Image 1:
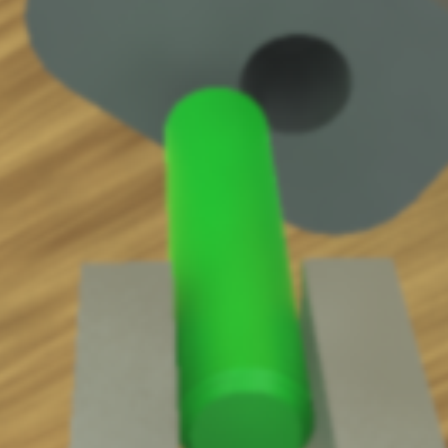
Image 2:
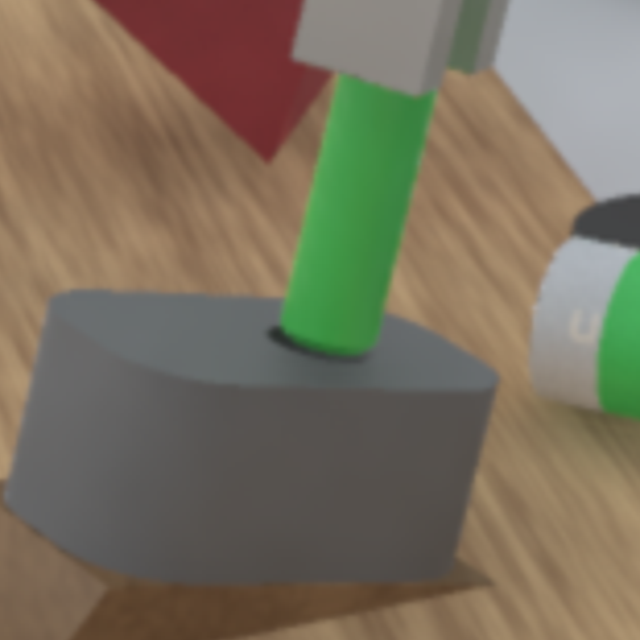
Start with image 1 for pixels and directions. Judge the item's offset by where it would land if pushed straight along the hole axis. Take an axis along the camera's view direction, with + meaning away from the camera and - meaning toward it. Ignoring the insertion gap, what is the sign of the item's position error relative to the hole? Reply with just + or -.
+

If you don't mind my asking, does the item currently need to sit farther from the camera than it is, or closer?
closer

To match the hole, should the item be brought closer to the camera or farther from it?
Closer

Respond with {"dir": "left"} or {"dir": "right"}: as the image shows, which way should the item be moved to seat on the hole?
{"dir": "right"}

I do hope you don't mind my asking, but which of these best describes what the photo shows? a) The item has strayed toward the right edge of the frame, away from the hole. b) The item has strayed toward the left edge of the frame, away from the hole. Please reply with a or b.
b
